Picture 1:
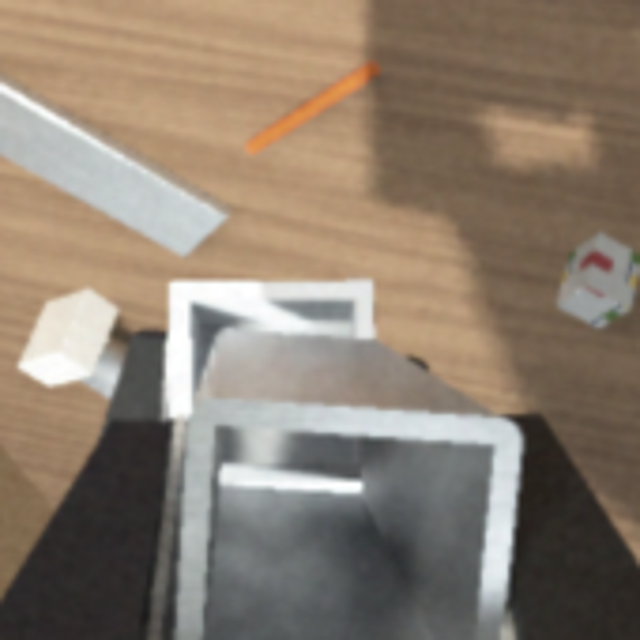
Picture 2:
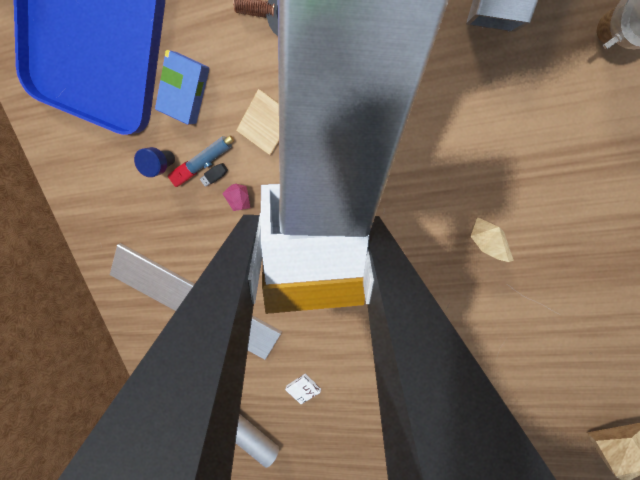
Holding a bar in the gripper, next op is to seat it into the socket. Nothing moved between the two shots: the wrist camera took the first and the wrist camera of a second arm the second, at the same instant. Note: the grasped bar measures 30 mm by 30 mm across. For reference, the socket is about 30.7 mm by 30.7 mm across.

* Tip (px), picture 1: x=295, y=418
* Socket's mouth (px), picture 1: x=273, y=381
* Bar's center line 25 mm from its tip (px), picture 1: x=301, y=437
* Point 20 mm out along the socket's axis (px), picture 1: x=271, y=361
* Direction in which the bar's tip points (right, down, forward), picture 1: [-0.11, -0.19, 0.98]
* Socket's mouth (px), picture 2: x=310, y=207
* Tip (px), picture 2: x=323, y=202
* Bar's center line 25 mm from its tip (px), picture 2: x=331, y=145
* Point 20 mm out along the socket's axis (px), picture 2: x=310, y=159
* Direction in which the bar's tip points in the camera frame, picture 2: [-0.09, 0.58, 0.81]
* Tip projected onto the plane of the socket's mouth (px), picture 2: x=323, y=218
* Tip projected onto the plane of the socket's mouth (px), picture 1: x=295, y=423
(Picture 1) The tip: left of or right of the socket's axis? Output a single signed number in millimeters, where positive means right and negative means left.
4.1
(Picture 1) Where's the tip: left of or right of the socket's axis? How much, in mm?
4.1 mm right
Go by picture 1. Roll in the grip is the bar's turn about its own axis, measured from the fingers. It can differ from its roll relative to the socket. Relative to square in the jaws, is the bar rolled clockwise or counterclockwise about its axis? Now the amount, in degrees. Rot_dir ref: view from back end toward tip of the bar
5° clockwise
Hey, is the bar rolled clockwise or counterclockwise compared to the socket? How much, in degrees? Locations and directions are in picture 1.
5° clockwise
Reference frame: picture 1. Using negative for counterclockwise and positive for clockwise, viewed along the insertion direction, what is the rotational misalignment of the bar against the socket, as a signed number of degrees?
+5°
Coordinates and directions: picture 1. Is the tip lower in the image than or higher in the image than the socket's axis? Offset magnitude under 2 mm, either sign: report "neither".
Lower
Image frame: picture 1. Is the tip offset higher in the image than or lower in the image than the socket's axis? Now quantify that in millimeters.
7.8 mm lower
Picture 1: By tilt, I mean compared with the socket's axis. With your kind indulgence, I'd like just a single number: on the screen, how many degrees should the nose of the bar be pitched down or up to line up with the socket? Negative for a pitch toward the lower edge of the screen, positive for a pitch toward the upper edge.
-15°
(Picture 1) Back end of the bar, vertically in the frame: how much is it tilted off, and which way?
15°, down
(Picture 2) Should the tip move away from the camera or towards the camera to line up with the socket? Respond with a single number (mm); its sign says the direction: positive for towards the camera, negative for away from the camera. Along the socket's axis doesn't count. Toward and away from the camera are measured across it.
-7.3
